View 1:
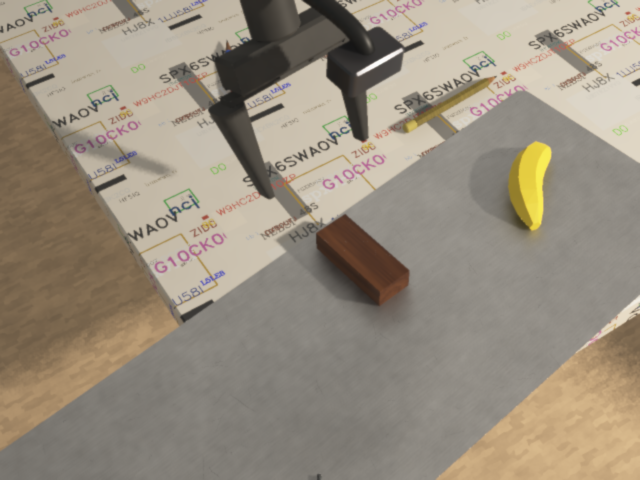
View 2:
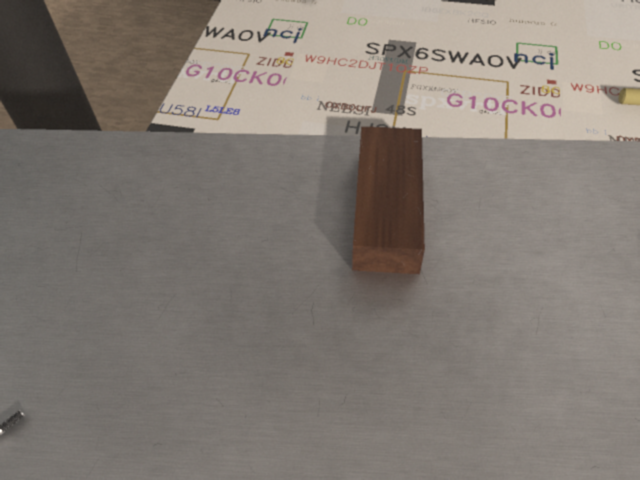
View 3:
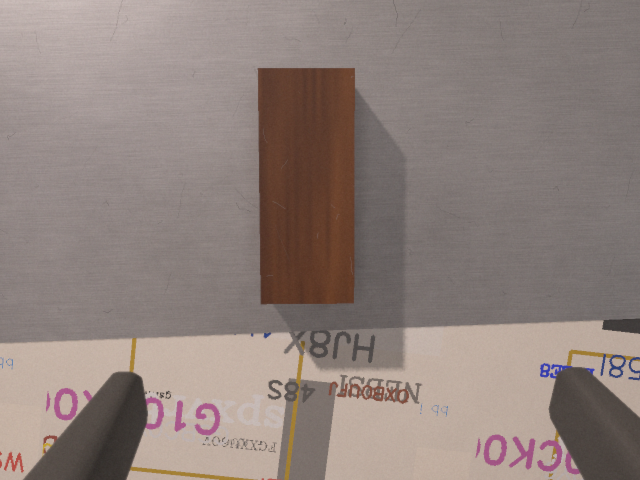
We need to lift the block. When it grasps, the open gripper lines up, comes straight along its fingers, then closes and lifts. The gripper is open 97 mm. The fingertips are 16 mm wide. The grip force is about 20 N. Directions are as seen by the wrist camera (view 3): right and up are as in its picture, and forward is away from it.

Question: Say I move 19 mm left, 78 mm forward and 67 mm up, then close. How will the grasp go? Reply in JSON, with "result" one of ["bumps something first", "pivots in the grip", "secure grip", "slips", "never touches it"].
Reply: {"result": "secure grip"}

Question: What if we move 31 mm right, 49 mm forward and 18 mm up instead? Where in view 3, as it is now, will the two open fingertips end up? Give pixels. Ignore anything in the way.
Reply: [287, 298] and [583, 296]

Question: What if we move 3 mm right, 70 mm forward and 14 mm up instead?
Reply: [214, 303] and [480, 301]
